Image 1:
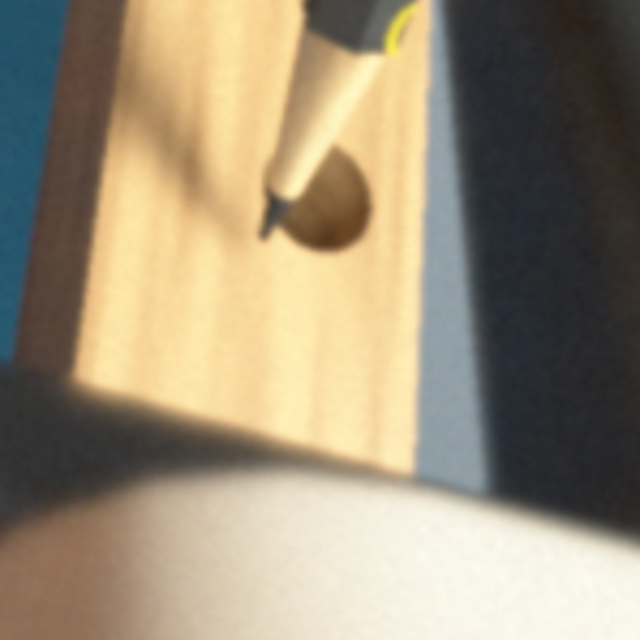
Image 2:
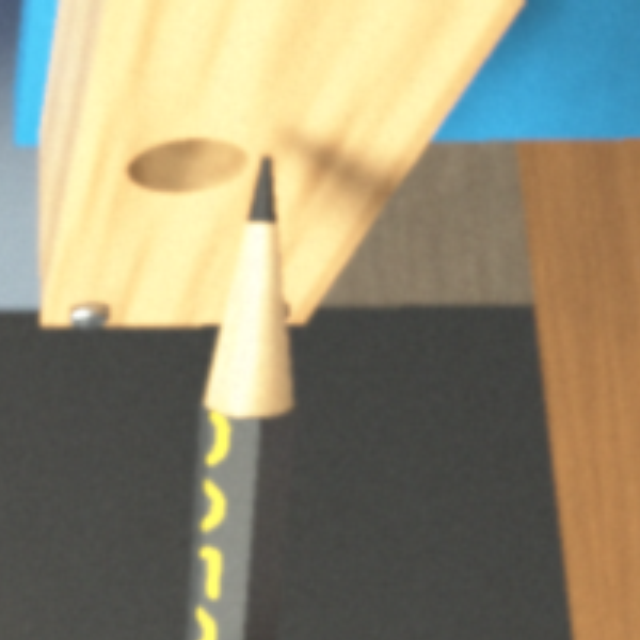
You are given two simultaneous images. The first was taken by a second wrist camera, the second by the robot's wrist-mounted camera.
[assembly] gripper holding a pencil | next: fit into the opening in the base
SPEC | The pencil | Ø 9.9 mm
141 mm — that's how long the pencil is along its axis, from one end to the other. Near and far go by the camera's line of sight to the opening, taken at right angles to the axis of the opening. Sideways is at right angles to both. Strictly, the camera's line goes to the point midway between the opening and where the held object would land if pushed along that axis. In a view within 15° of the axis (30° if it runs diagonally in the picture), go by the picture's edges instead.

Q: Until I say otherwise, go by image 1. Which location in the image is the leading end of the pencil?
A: (262, 239)

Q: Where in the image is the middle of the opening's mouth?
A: (317, 194)

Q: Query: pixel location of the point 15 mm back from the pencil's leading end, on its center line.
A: (316, 106)

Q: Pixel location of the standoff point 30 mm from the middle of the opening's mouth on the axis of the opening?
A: (456, 77)

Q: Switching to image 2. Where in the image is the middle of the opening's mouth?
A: (187, 166)

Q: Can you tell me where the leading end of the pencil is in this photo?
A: (267, 155)

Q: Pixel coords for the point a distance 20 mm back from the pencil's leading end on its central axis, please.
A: (251, 369)

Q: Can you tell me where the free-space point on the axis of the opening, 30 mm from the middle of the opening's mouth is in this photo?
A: (192, 469)

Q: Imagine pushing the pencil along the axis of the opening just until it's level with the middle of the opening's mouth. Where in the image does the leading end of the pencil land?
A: (266, 131)

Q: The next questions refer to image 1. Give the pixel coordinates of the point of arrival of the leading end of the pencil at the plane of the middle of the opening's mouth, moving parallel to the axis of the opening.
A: (253, 246)

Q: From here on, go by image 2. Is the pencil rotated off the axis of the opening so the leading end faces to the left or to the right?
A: Right

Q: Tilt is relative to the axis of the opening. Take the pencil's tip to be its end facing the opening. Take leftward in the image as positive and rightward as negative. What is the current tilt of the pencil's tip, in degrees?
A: -5°

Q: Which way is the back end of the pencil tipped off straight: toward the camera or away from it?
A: The back end is tipped away from the camera.

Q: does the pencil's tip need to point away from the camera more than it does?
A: yes

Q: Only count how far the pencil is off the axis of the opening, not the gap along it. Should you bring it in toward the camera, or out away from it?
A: Out away from it

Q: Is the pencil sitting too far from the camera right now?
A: No

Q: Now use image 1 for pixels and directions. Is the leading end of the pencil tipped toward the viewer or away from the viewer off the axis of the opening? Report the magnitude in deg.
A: 27° toward

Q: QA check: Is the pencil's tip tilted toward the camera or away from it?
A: The tip is tilted 27° toward the camera.

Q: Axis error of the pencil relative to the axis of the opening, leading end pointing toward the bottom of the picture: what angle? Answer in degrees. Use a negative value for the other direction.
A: 23

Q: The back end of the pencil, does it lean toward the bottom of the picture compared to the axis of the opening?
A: No
